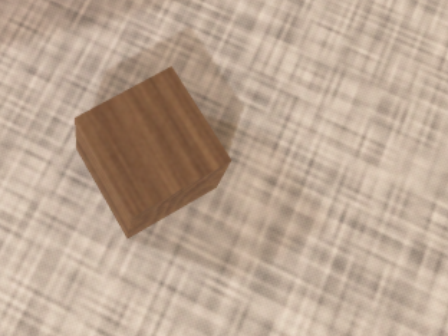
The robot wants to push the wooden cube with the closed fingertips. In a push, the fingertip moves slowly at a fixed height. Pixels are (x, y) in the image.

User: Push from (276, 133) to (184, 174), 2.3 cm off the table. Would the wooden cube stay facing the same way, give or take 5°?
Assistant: No
